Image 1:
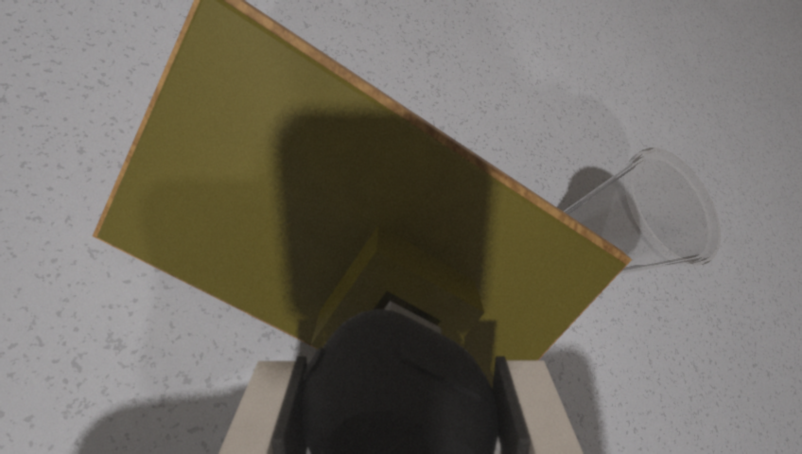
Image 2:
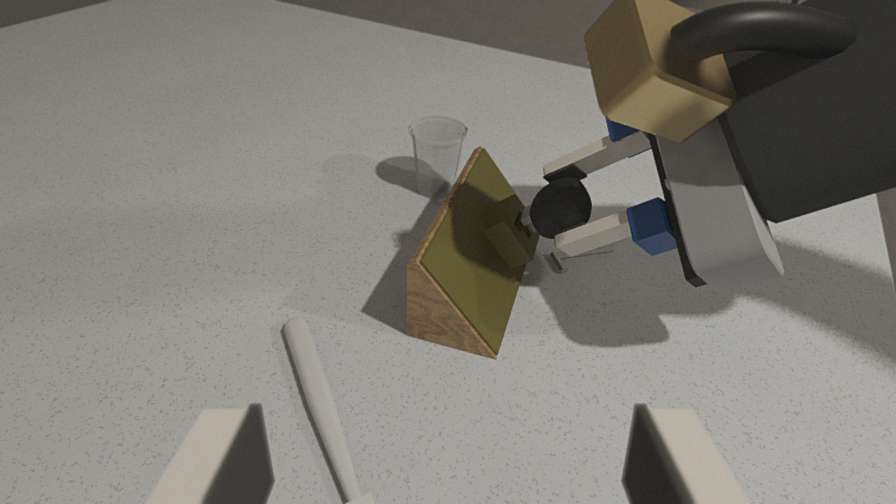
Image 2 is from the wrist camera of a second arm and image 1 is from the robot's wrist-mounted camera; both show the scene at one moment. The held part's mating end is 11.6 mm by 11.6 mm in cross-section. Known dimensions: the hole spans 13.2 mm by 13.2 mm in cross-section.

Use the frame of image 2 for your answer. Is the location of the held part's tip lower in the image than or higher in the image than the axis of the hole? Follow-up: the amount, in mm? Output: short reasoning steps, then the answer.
Tip at (528, 222), hole at (523, 226)
Gap along the axis ≈ 3.7 mm
Pushed straight in, it lands at (522, 224)
Its miss has a component of 2.4 px toward the top of the picture
Scale that way ≈ 1.96 px/mm
Offset = 2.4 / 1.96 = 1.2 mm
Answer: Higher, 1.2 mm
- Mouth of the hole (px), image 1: (396, 329)
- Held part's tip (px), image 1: (399, 334)
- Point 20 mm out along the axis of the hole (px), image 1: (397, 399)
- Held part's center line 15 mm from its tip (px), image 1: (400, 387)
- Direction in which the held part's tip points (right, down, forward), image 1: [-0.01, -0.38, 0.92]
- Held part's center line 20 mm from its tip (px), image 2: (562, 207)
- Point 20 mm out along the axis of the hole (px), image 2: (557, 212)
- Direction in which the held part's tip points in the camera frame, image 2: [-0.76, 0.32, 0.57]
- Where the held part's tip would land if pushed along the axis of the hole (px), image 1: (399, 323)
